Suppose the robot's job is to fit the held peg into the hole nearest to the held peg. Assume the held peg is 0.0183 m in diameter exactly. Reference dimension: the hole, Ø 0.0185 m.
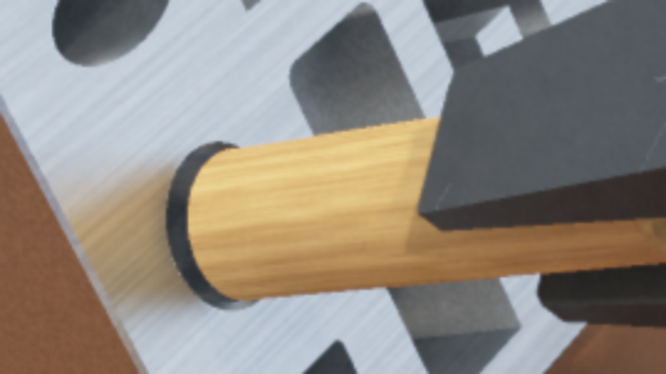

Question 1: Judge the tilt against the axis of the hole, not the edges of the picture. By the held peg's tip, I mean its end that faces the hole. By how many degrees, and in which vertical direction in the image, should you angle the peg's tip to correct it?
2° down
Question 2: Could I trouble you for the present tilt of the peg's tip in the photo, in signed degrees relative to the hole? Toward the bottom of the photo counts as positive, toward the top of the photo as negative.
-2°
